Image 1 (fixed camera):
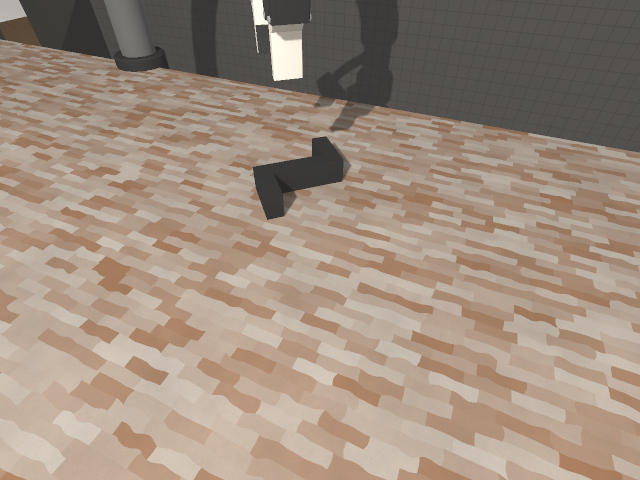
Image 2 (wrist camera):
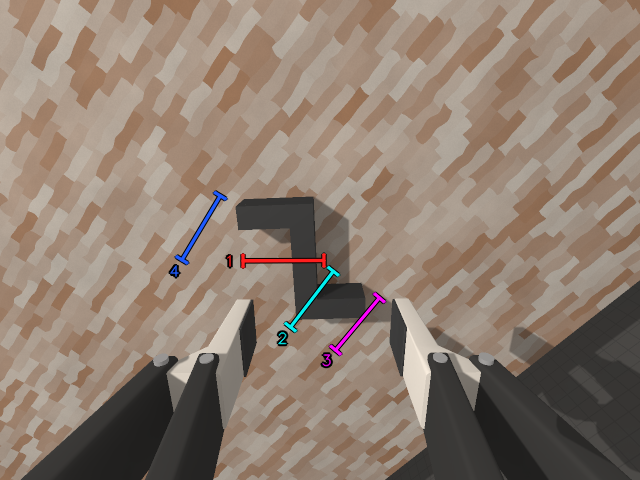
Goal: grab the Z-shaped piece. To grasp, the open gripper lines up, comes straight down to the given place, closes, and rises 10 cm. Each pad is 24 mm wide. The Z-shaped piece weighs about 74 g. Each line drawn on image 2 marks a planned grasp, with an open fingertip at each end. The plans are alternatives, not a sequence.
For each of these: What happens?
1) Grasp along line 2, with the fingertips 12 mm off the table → It's held firmly, and lifts cleanly.
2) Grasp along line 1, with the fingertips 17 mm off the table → It's held firmly, and lifts cleanly.
